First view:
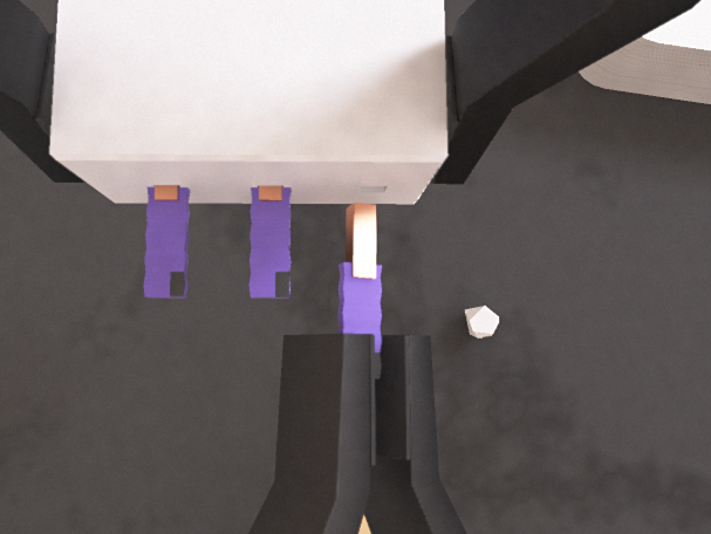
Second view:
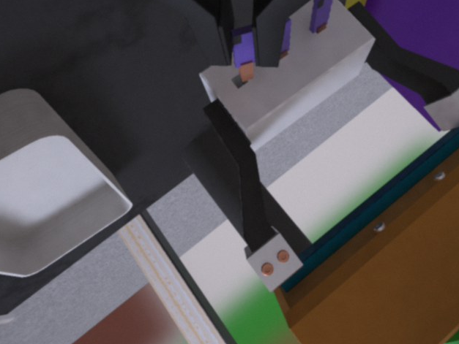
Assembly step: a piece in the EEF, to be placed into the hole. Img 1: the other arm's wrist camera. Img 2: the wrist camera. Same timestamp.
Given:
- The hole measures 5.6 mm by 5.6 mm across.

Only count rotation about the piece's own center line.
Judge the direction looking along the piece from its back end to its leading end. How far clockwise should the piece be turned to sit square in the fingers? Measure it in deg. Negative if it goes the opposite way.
21

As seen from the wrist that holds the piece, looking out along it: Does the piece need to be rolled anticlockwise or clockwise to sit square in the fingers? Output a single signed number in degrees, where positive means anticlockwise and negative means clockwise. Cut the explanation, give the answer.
-21

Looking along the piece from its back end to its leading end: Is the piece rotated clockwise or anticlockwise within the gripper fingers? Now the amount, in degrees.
anticlockwise, 21 deg
